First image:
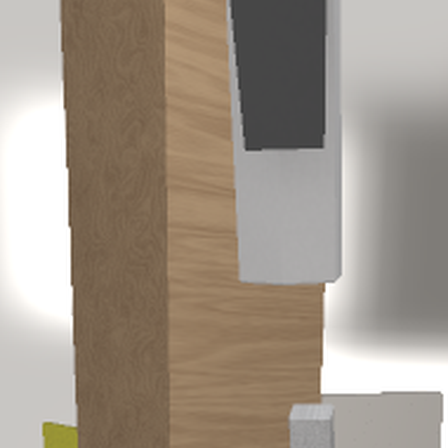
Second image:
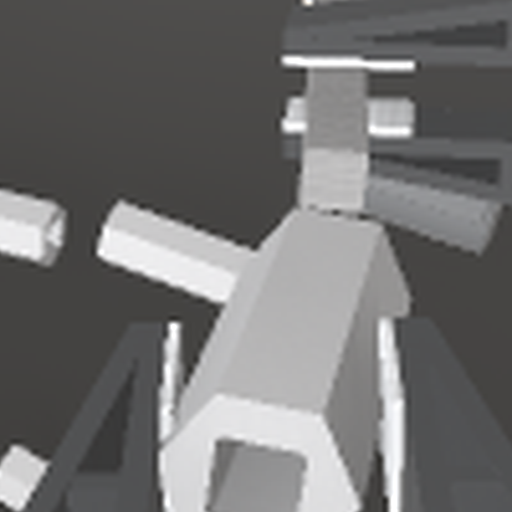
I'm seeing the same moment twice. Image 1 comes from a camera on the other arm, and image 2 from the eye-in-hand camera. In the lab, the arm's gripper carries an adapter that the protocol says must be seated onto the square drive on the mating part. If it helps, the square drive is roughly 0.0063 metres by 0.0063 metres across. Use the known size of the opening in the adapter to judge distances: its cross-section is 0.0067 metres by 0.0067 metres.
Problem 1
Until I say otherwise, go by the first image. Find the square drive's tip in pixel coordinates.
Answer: [311, 411]
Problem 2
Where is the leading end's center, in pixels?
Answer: [292, 280]
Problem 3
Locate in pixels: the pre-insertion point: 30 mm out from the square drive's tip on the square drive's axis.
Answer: [305, 201]
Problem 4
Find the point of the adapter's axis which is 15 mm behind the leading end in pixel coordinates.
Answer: [289, 163]
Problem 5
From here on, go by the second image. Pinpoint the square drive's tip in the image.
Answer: [333, 180]
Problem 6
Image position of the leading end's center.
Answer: [327, 281]
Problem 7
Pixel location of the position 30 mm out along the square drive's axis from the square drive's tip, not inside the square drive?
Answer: [332, 307]
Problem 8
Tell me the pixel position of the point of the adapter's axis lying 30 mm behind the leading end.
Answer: [272, 438]
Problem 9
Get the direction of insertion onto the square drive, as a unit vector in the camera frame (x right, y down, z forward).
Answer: [0.03, -0.41, 0.91]
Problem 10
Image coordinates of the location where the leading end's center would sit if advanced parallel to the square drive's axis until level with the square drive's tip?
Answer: [329, 201]
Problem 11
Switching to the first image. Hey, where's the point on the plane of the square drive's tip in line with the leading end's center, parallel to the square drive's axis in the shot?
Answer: [297, 411]
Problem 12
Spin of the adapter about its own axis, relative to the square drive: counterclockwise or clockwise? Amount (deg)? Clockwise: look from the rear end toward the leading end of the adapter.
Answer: clockwise, 2°
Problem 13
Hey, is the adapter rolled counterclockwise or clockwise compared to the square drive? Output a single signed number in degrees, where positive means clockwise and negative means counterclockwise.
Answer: 2
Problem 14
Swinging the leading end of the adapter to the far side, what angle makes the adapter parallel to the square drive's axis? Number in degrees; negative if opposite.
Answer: 7
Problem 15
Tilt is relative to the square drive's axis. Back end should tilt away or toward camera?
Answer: toward
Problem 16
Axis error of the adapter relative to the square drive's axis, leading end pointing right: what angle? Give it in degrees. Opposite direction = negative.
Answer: -1
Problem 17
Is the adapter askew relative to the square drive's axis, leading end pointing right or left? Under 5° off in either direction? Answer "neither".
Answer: neither
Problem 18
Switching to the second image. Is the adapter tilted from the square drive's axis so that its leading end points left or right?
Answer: right
